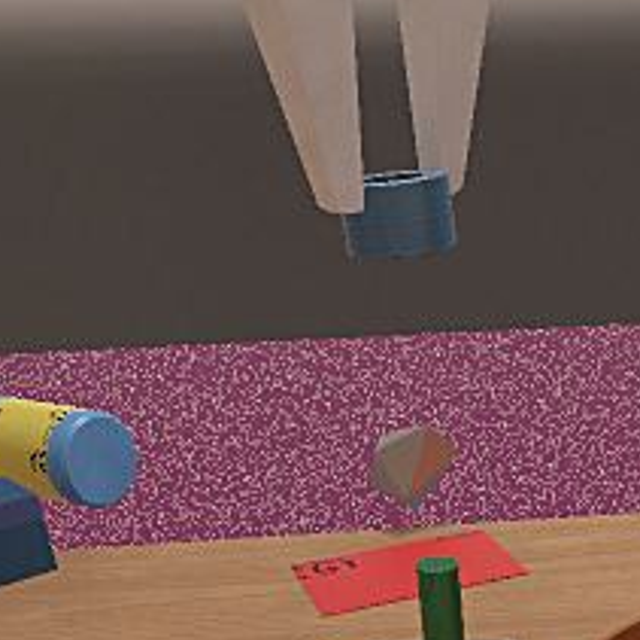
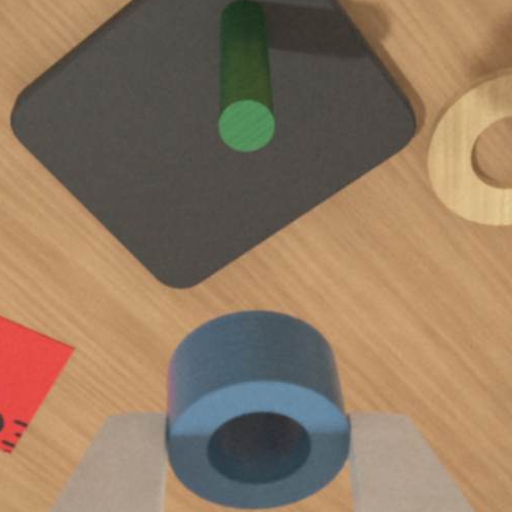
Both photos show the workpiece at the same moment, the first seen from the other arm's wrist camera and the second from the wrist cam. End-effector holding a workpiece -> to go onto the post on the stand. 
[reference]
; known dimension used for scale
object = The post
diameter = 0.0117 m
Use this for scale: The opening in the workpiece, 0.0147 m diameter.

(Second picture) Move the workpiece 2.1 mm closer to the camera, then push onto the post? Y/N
No. Swing the workpiece's back end 2.5° left and 2.8° closer to the camera, pivoting on its leading end. Then make that move, and push it straight on.
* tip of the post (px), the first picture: x=437, y=564
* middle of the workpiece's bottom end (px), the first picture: x=403, y=249
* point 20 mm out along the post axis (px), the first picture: x=430, y=493
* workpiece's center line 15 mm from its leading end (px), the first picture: x=392, y=180
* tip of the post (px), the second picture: x=246, y=126
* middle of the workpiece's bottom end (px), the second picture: x=251, y=375
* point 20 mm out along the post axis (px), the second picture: x=248, y=172
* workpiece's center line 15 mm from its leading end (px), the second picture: x=258, y=447
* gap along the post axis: 79.7 mm
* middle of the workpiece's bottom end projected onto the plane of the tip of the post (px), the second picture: x=244, y=135
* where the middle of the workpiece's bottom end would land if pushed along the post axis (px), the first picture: x=432, y=561
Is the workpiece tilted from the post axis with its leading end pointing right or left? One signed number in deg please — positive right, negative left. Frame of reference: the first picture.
3.8
